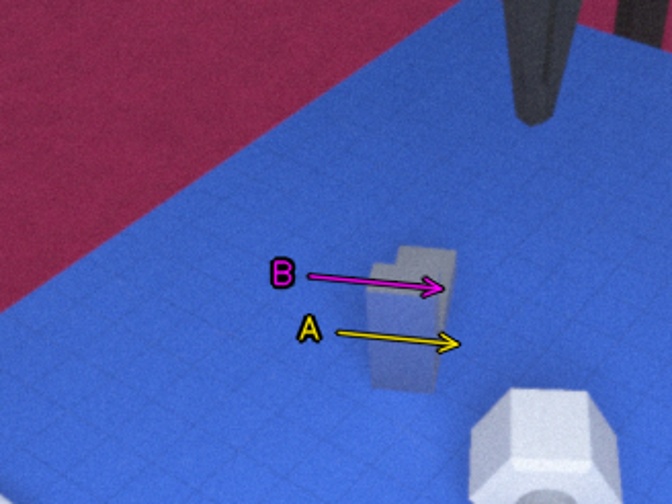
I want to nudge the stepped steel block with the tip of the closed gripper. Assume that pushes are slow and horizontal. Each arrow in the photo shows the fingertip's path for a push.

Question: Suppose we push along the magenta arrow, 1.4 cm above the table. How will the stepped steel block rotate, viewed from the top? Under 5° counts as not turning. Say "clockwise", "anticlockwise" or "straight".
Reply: clockwise
